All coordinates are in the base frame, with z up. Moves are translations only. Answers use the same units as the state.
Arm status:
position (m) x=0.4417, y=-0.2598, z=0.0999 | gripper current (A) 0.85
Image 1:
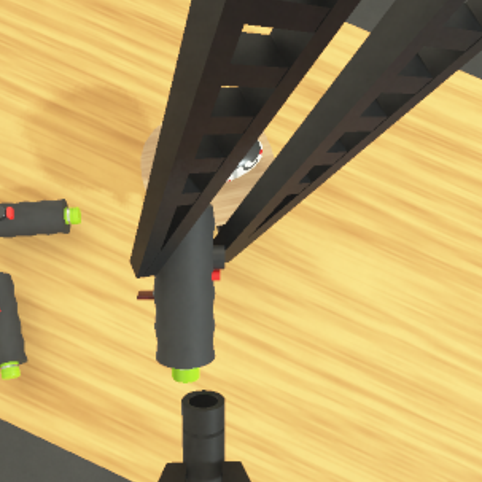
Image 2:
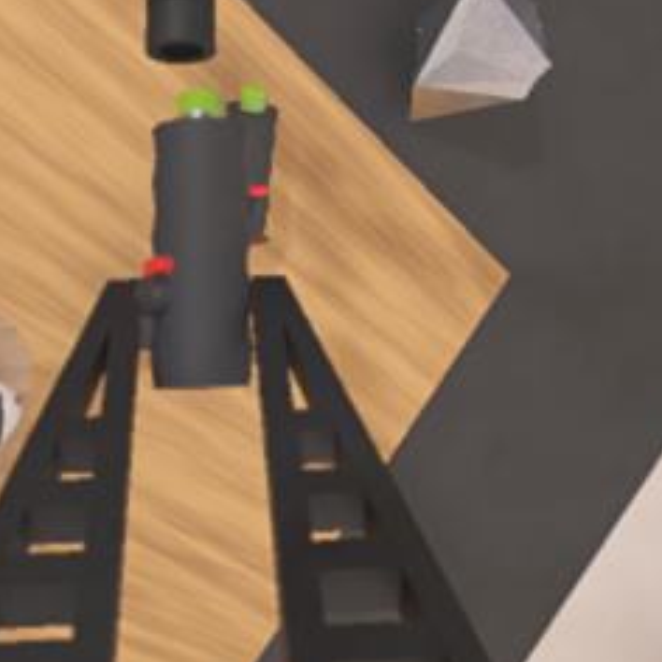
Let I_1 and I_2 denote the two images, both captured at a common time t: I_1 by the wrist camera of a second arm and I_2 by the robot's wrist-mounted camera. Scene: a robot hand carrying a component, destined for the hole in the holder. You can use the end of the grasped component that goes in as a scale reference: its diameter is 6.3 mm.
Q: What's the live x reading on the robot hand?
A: 0.4417

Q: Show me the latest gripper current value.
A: 0.85 A

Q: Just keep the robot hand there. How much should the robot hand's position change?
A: x=0.0000, y=0.0000, z=0.0000
